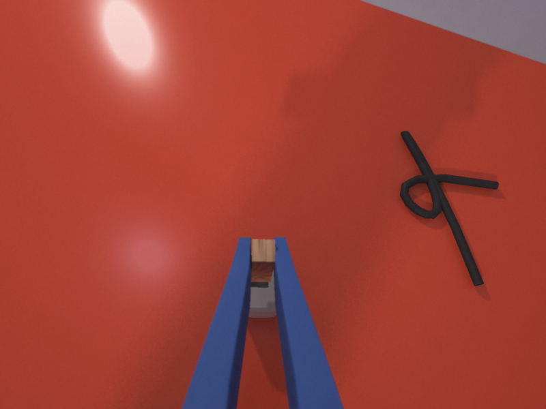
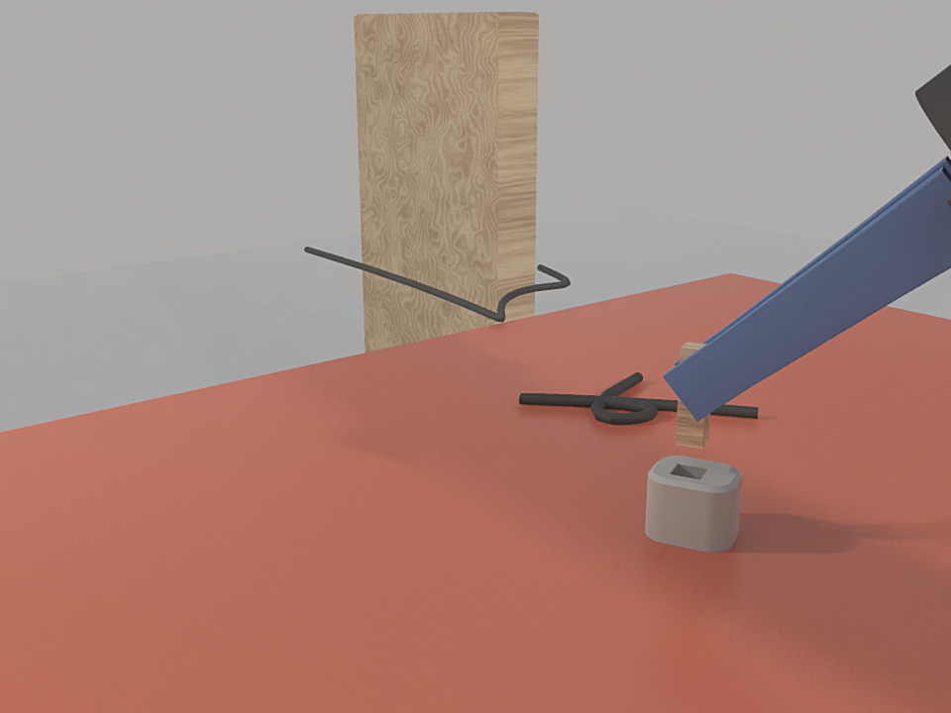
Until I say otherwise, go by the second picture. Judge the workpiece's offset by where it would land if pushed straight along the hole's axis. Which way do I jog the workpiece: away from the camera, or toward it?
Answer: toward

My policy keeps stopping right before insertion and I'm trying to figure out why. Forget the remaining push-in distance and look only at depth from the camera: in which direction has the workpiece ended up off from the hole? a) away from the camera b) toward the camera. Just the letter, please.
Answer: a

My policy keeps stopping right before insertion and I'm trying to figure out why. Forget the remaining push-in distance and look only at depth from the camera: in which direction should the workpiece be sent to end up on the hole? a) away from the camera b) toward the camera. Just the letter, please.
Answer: b

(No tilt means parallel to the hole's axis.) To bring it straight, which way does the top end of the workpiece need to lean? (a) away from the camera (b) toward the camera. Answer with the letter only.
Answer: b

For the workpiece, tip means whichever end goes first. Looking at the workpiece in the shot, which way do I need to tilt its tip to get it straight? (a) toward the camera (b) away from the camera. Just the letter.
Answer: b

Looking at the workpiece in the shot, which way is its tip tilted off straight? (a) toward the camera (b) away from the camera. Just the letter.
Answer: a
